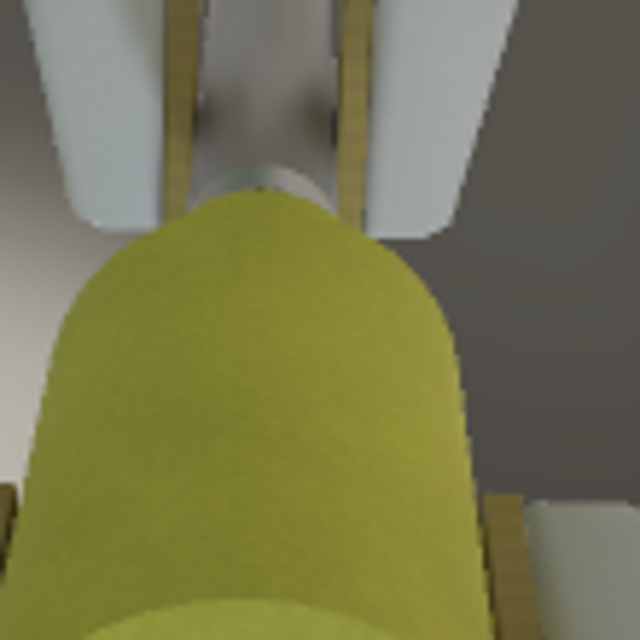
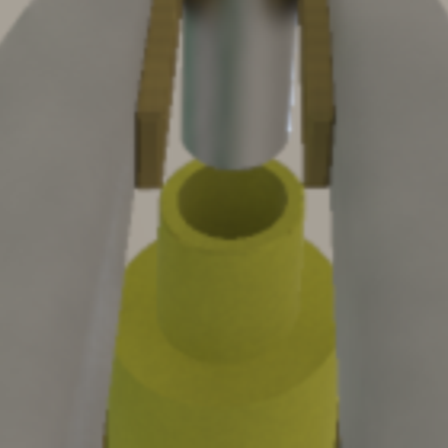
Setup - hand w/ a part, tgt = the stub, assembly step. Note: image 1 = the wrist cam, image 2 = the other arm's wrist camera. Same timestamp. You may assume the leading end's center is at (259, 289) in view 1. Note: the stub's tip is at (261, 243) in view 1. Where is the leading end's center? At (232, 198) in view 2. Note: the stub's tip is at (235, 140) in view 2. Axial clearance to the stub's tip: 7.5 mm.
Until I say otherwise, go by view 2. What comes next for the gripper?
It's lined up and straight, so slide it straight on.
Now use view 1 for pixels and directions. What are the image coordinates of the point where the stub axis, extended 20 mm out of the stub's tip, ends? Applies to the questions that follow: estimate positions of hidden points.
(255, 375)
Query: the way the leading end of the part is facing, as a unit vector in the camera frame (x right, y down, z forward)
[-0.09, -0.36, 0.93]
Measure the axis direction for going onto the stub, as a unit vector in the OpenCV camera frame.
[-0.09, -0.36, 0.93]
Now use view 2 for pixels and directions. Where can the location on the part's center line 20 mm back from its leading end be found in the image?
(226, 342)
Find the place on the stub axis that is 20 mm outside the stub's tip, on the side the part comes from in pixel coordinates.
(228, 290)
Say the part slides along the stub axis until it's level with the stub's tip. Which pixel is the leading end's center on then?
(235, 140)
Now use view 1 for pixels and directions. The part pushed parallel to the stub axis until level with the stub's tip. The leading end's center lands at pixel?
(261, 243)
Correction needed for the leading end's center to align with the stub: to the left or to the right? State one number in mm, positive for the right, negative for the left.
0.0
